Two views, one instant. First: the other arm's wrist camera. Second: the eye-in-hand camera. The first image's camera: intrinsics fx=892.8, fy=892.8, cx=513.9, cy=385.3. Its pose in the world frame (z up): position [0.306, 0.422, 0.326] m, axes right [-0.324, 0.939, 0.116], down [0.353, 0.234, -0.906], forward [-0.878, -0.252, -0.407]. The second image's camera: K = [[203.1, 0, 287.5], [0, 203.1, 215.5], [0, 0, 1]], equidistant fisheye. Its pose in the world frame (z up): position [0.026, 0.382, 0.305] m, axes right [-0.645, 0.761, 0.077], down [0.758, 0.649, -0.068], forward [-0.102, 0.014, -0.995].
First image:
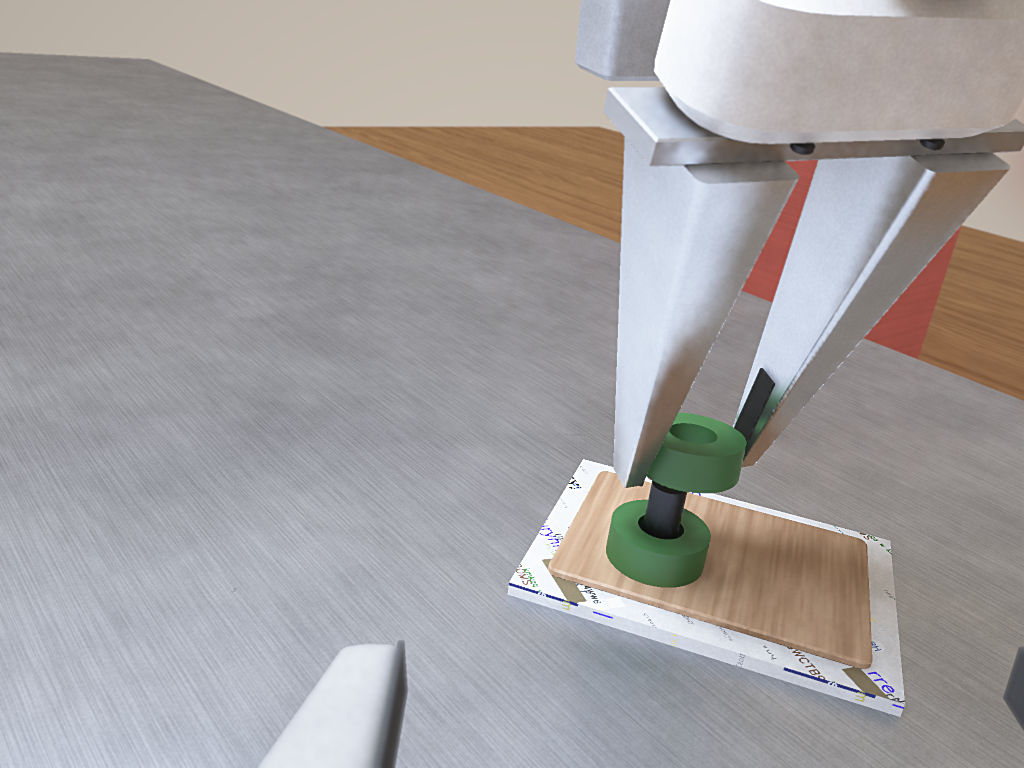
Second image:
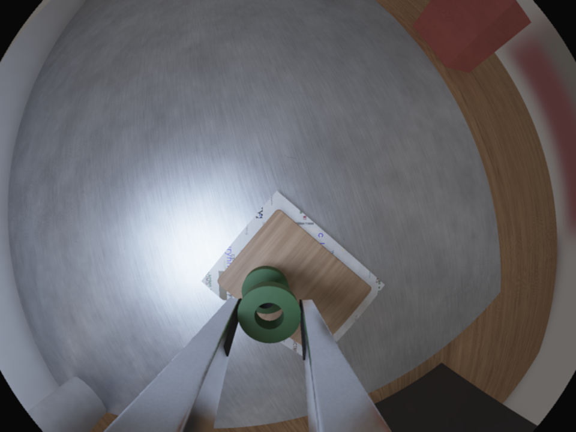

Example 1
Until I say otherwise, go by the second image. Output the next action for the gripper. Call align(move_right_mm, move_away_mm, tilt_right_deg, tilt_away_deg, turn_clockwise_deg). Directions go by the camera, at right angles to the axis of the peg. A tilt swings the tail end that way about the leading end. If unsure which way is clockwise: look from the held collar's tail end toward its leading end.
align(-2.9, -2.5, 0, 3, 0)
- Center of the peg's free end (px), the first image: (670, 484)
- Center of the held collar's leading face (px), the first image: (686, 469)
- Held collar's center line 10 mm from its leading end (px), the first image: (691, 439)
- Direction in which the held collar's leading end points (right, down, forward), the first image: [-0.10, 0.93, 0.36]
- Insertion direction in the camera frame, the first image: [-0.12, 0.91, 0.41]
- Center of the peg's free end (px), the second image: (264, 300)
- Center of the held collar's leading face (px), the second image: (269, 308)
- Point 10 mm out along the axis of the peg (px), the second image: (264, 306)
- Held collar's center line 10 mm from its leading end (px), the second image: (269, 314)
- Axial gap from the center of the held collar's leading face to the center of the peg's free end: 6.9 mm
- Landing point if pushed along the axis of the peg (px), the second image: (269, 304)
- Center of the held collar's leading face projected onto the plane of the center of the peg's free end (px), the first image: (682, 488)

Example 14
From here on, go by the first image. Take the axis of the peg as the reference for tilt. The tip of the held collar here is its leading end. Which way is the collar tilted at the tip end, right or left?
Right
